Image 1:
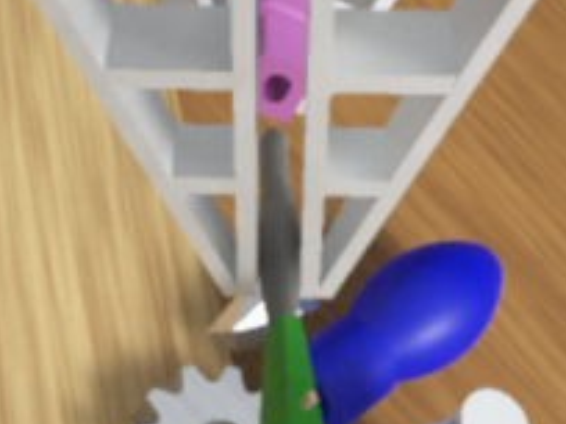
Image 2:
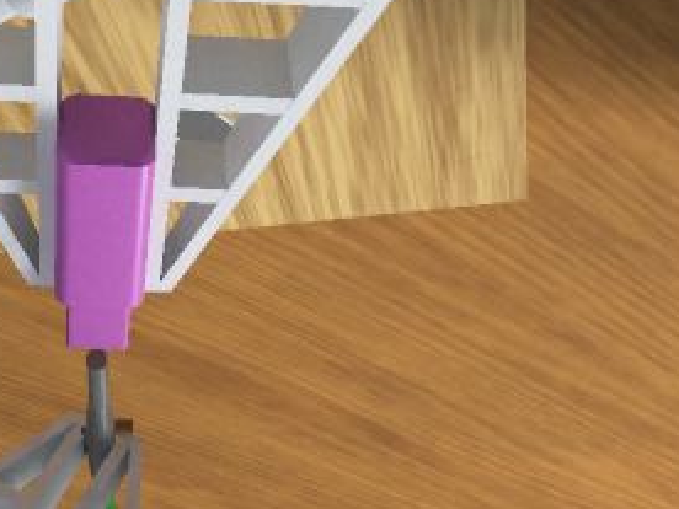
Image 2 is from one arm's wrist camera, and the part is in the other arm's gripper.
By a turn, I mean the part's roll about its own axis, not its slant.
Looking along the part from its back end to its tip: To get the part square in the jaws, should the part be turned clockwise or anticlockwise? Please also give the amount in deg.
Anticlockwise, 28 degrees
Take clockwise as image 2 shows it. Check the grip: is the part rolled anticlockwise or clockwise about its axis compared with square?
Anticlockwise
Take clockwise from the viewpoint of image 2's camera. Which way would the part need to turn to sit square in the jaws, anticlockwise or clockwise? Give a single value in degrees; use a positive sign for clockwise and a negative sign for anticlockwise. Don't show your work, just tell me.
28
